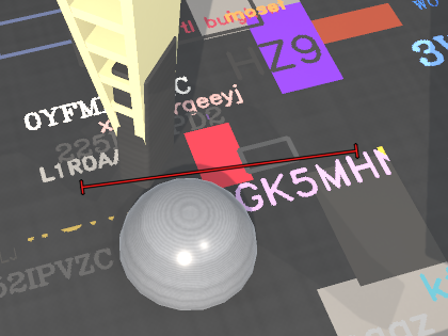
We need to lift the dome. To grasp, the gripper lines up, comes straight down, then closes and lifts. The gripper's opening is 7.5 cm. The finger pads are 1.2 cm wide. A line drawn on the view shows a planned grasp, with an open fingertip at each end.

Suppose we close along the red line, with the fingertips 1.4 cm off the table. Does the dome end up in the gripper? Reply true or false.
false
